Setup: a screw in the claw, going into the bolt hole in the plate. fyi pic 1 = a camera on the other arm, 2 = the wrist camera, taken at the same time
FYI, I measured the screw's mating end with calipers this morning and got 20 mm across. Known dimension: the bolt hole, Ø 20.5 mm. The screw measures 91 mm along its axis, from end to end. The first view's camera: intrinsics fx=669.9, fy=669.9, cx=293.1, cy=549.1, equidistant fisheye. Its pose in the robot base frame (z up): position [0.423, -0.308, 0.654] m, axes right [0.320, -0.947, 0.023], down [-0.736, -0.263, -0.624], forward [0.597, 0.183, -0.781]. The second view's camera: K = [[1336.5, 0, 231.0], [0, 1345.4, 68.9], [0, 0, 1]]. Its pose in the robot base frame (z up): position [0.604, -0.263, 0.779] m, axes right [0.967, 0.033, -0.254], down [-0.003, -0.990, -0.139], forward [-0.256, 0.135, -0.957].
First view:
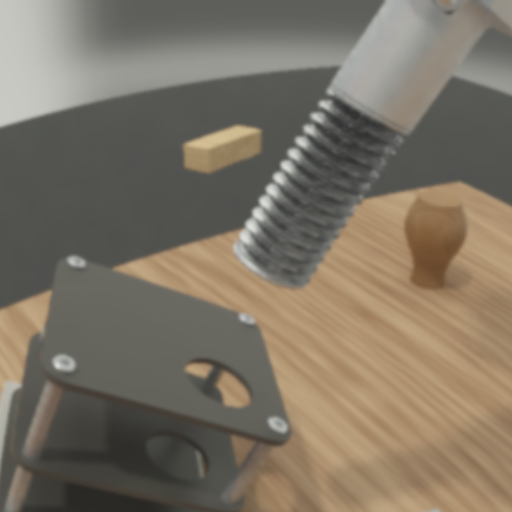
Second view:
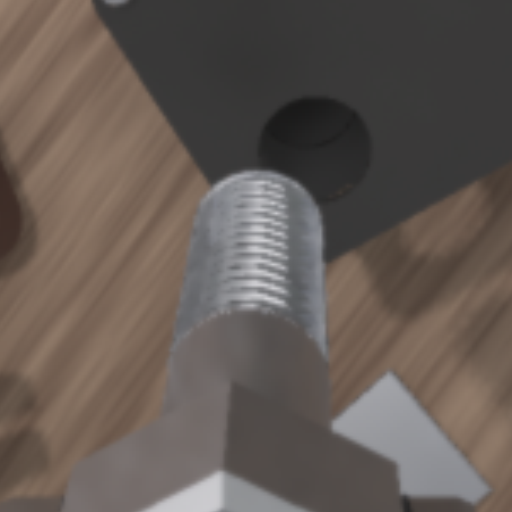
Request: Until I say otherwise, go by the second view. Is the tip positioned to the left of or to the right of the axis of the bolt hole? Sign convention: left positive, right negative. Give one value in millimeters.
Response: 10.5

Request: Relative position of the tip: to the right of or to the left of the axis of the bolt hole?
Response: Left

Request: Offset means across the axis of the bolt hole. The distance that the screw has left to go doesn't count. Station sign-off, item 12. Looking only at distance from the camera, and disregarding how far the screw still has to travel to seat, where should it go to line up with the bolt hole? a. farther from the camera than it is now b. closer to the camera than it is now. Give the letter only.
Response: a

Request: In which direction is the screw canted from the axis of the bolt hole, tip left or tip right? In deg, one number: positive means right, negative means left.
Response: 3

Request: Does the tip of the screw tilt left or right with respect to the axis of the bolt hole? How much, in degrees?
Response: Right, 3°
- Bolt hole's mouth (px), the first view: (219, 381)
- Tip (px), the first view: (269, 266)
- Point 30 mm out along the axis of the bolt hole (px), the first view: (272, 293)
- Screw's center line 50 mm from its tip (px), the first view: (387, 84)
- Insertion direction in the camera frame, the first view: [-0.50, 0.61, 0.61]
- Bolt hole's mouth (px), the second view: (315, 151)
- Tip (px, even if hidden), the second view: (259, 228)
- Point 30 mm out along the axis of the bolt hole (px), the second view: (326, 218)
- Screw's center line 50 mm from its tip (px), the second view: (246, 408)
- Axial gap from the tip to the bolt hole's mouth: 39.4 mm
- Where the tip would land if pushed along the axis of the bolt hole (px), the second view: (254, 138)
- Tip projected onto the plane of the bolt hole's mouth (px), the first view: (197, 391)

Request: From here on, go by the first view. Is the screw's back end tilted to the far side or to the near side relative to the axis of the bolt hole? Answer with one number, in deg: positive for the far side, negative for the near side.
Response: -3

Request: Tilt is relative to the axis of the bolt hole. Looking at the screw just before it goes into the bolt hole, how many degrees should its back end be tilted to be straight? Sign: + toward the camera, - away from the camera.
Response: -3°
